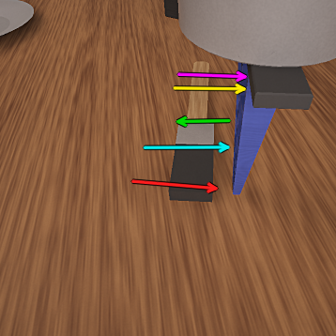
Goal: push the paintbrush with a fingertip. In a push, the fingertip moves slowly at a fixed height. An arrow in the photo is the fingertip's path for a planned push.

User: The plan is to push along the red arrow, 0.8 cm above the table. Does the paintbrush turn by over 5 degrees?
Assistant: Yes.
